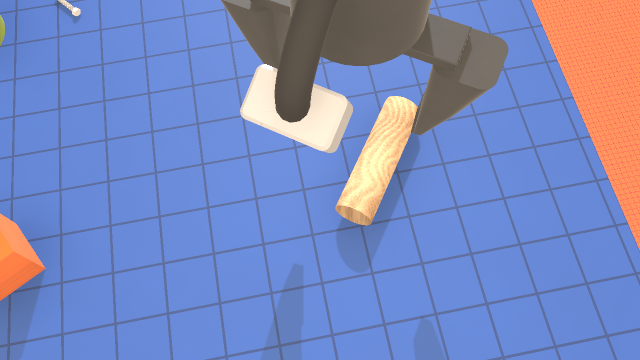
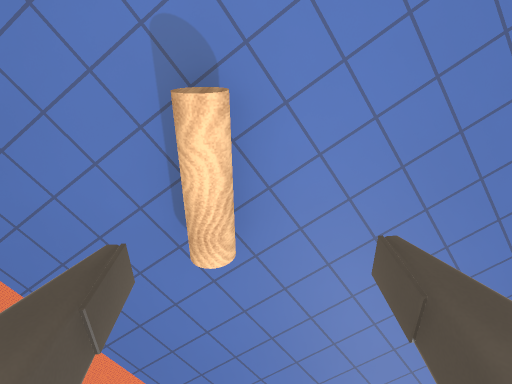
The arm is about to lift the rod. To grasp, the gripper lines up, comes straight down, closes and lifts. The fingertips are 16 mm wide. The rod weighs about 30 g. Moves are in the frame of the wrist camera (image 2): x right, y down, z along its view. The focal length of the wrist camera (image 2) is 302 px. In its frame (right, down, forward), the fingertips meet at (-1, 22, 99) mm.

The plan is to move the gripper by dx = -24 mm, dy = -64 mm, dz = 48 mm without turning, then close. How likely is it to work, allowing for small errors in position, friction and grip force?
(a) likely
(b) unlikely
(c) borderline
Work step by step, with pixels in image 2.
Open fingertips: (121, 108) and (285, 104)
Their height above the table: 7 mm
Way in: clear.
The fingers overlap it by 19 mm from their tips.
Width at the pads: 26 mm
Once gripped, the pads press on it head-on.
Weight: about 30 g
Center of mass: (207, 182), 38 mm horizontally from the middle of where it's gripped
The pads can hold that.
Answer: a

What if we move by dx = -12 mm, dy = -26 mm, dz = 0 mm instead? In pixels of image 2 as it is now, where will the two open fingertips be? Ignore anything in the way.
(92, 183) and (336, 176)

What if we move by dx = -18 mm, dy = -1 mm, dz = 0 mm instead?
(76, 259) and (320, 251)
